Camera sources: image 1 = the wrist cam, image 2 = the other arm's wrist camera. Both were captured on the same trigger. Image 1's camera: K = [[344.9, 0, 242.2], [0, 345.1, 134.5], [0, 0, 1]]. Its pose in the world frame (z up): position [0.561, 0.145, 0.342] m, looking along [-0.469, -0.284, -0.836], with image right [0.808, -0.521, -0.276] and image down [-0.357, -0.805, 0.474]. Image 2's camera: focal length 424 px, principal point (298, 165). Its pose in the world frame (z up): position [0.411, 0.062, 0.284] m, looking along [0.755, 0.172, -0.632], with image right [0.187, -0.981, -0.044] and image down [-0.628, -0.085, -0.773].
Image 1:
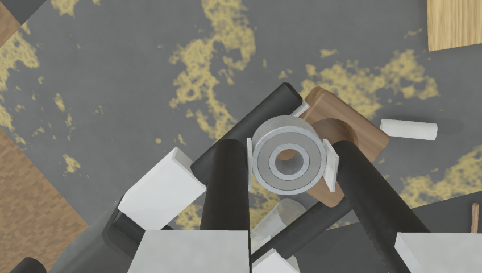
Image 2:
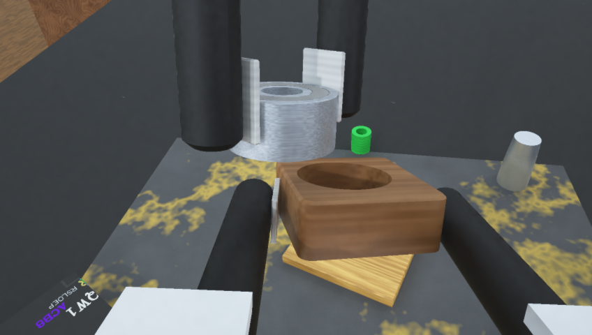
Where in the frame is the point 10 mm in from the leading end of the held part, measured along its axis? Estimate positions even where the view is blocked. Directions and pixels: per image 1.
(287, 157)
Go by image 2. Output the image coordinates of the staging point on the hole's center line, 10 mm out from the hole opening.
(346, 144)
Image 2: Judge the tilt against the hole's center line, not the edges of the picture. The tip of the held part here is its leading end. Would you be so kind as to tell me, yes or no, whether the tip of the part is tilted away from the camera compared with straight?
Yes
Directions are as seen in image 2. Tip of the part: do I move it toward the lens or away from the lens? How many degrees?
Toward the lens, 5°
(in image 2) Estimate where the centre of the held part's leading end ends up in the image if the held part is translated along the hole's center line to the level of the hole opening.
(280, 185)
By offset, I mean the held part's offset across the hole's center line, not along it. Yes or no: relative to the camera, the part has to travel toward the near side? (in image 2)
No
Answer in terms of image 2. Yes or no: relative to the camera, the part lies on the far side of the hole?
No
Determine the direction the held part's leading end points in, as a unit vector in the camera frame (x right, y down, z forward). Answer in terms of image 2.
[-0.03, 0.94, 0.35]
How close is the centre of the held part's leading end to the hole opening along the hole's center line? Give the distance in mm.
12 mm
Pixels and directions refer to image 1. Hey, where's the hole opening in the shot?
(327, 148)
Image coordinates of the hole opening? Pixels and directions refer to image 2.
(343, 174)
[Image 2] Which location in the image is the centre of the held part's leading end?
(281, 143)
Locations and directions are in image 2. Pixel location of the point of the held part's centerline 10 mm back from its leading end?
(282, 108)
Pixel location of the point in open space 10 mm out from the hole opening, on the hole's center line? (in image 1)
(334, 156)
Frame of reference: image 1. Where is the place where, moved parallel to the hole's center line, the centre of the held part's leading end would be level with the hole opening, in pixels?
(279, 139)
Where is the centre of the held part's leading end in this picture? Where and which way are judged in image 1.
(284, 148)
